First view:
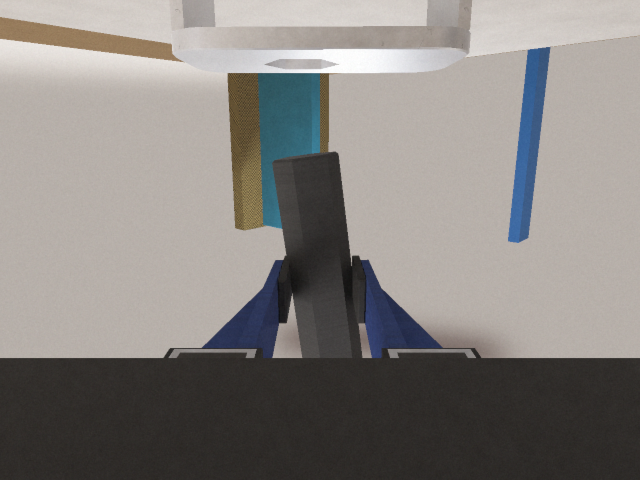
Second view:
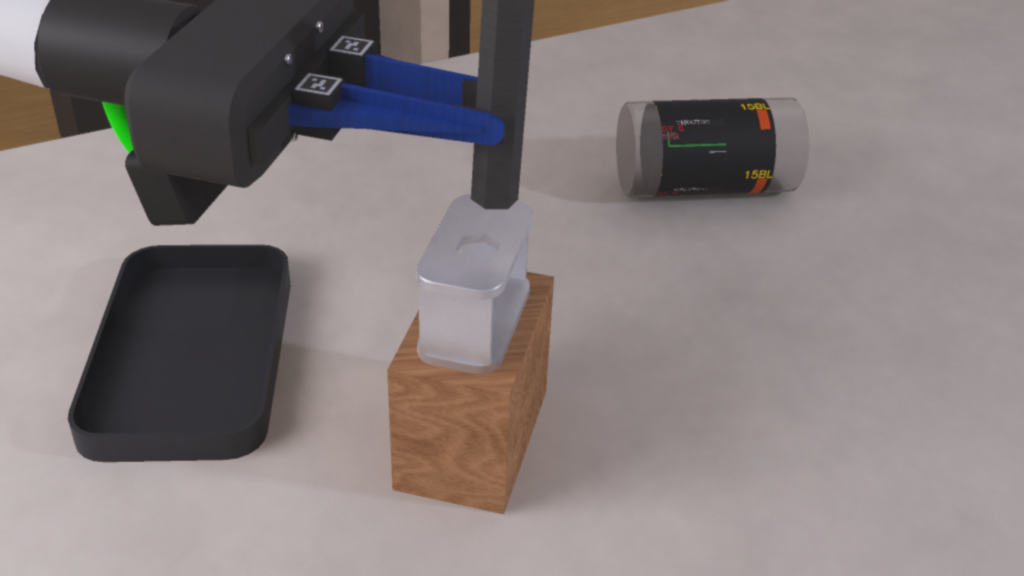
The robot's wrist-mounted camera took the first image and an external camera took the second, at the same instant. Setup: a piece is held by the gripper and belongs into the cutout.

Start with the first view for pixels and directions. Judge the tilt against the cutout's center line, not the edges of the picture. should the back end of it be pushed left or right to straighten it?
left
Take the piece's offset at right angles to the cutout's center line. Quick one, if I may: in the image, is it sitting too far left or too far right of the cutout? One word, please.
right
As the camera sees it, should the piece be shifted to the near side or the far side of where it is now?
the near side
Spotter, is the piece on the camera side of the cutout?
No
